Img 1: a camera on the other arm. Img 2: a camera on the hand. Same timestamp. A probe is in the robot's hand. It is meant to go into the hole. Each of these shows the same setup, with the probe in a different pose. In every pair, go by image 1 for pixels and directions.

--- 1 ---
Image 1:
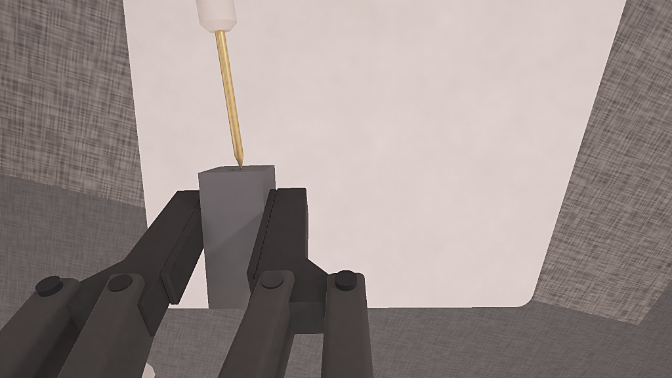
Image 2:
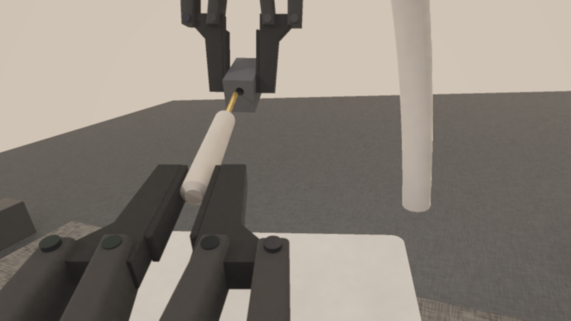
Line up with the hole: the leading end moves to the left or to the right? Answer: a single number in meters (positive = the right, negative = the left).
-0.0019
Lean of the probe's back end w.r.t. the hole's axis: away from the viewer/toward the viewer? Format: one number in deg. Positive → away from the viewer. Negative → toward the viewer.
-3
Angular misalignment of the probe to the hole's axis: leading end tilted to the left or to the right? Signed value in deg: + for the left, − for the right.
-5
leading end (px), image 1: [241, 168]
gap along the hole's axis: 0.0002 m

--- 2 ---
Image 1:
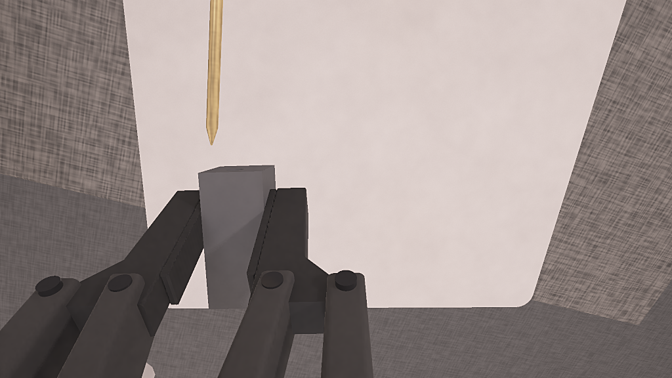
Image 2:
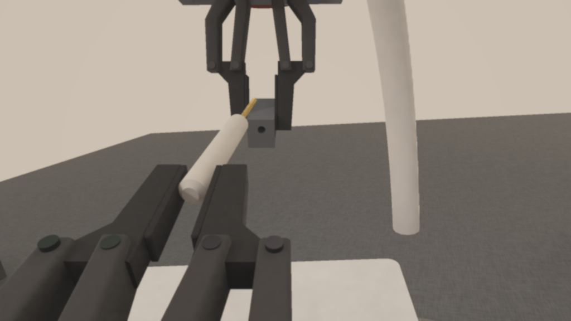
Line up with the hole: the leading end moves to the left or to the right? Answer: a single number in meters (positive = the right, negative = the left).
0.0052
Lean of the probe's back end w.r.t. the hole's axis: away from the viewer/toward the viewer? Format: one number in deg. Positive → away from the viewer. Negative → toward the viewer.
-4
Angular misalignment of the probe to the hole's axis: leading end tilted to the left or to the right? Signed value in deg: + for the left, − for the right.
6
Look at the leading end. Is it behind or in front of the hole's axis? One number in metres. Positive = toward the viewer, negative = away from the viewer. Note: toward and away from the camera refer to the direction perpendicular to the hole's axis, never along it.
0.0234
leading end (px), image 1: [211, 145]
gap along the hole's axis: 0.0078 m

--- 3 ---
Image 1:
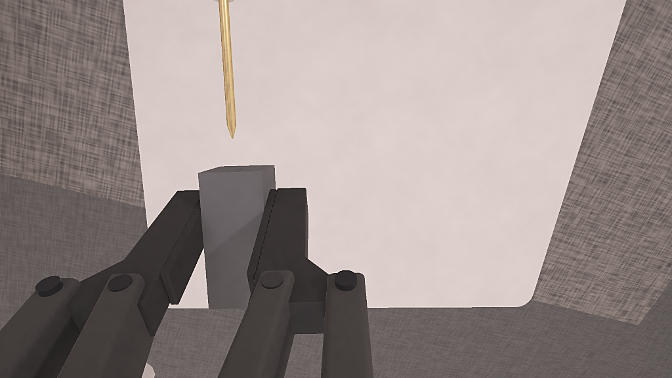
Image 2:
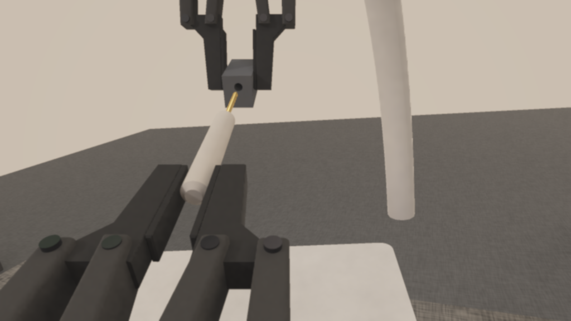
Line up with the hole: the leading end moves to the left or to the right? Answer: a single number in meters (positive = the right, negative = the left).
0.0000
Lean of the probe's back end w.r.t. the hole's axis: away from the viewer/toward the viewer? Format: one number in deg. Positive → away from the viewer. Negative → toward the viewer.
0
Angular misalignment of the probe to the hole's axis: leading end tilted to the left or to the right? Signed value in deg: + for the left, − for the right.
0
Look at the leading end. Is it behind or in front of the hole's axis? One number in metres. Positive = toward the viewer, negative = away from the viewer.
0.0000
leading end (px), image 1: [232, 138]
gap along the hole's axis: 0.0088 m
